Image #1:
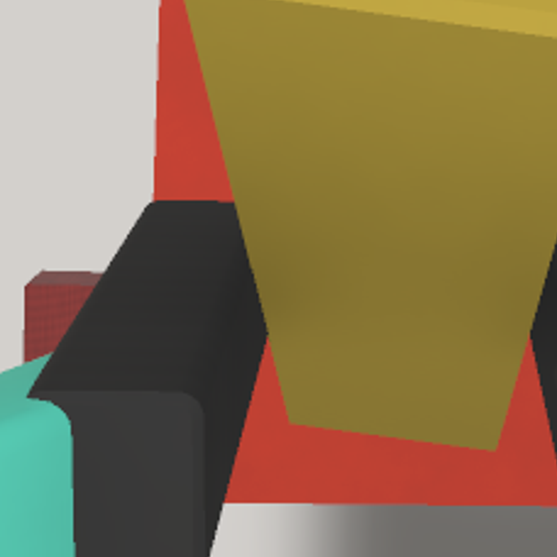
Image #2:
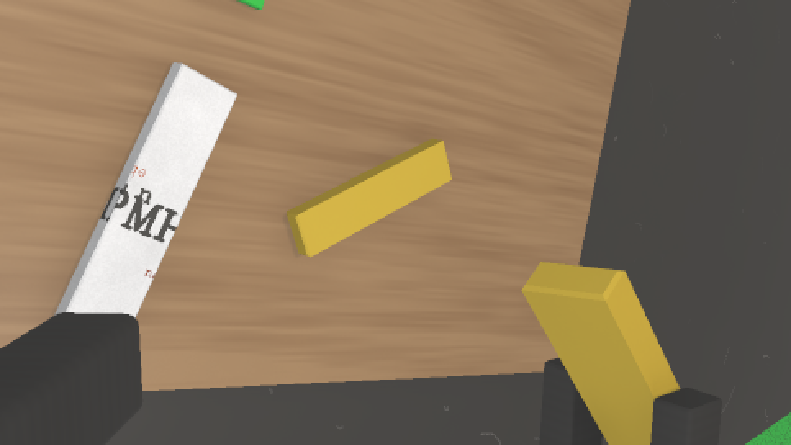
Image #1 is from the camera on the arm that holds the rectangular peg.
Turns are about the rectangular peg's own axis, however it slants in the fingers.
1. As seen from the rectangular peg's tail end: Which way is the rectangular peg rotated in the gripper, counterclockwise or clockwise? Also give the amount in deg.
clockwise, 7°
